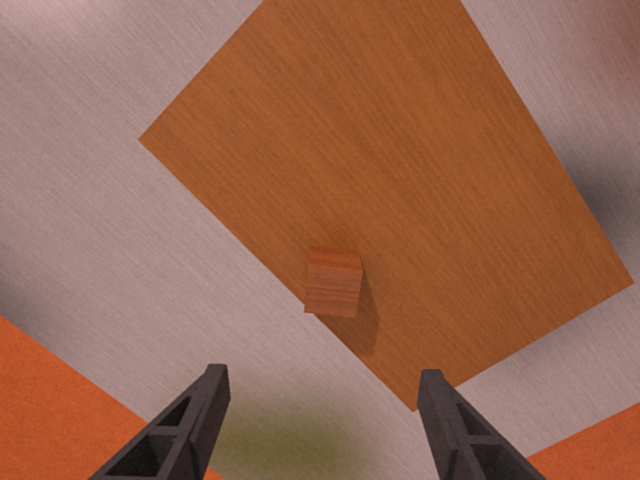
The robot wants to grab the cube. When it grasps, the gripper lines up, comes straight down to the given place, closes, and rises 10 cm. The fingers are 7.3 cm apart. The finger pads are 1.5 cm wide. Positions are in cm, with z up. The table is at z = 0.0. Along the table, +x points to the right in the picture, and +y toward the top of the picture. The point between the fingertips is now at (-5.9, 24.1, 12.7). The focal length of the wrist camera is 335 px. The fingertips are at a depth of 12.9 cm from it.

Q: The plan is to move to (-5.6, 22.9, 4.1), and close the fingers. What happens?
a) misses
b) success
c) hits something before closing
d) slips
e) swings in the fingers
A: a

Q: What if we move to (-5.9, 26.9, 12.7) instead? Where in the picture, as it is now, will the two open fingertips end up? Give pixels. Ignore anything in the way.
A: (222, 321) and (426, 325)

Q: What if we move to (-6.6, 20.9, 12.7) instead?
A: (219, 441) and (393, 446)
